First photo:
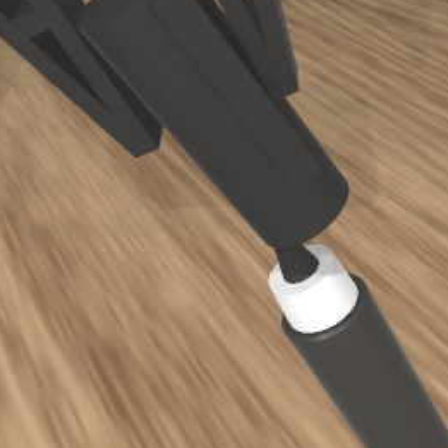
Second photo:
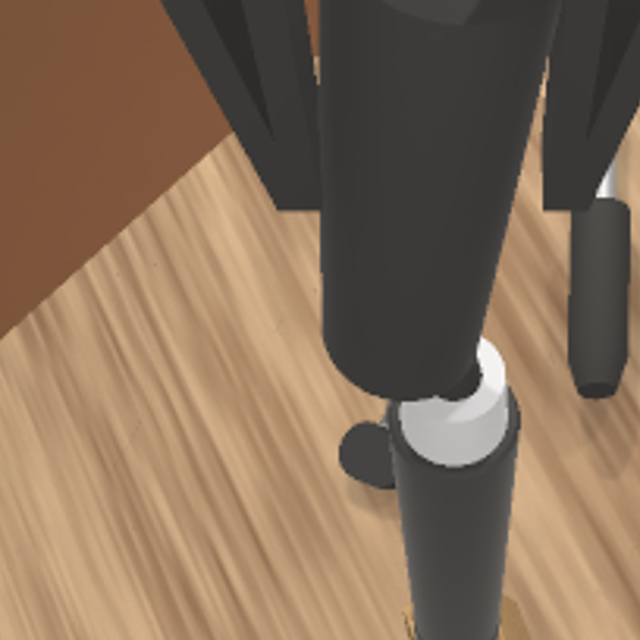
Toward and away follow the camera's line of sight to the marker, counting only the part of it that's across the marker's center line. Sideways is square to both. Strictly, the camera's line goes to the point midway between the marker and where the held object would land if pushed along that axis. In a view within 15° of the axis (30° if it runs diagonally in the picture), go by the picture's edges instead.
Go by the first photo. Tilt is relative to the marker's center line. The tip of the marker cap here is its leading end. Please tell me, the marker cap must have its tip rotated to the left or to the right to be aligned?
To the left.
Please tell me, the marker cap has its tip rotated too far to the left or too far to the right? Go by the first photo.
Too far to the right.
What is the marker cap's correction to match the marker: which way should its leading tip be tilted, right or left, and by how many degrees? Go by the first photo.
Left, 7 degrees
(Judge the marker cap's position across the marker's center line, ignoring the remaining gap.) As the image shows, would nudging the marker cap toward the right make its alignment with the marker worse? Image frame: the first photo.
Yes
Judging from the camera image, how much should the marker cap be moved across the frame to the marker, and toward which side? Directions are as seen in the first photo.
5.5 mm toward the left
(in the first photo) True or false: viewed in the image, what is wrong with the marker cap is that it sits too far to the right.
True
